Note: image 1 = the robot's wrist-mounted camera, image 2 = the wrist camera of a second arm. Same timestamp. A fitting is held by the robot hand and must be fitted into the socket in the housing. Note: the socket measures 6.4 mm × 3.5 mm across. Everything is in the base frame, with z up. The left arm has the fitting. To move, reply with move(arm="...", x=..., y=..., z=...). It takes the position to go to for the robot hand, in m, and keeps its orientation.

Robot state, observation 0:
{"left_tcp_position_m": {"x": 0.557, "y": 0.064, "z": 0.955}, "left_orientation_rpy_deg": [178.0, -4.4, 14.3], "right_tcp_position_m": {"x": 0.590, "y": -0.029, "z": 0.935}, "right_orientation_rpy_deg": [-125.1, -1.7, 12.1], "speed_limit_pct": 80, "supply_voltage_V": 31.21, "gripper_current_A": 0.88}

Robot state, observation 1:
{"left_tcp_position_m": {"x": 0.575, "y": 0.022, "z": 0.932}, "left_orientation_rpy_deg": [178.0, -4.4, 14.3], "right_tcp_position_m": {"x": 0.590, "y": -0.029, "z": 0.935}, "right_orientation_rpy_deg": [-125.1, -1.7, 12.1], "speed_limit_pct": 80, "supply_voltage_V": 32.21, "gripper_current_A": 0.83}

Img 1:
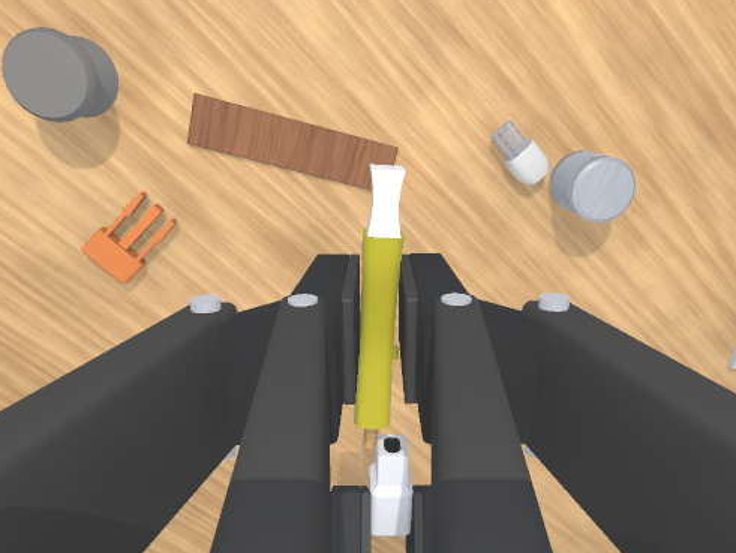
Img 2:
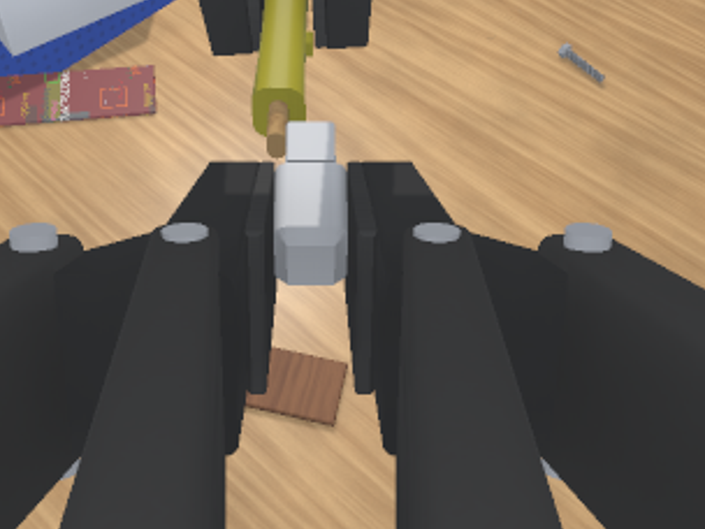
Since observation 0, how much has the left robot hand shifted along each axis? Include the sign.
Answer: {"x": 0.018, "y": -0.042, "z": -0.023}
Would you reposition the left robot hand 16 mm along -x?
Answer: move(arm="left", x=0.559, y=0.022, z=0.932)
